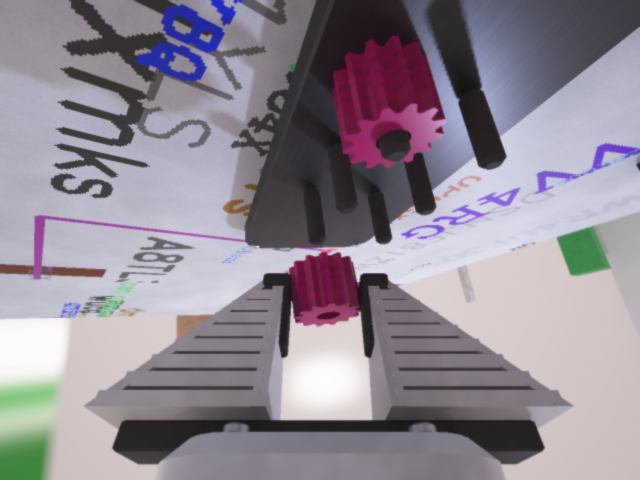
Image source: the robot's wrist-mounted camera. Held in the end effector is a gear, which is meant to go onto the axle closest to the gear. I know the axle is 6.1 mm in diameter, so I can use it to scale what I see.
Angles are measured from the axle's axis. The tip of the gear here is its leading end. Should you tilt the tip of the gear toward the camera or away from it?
toward
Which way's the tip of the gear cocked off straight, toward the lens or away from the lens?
Away
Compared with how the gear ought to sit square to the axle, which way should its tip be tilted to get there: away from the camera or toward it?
Toward it
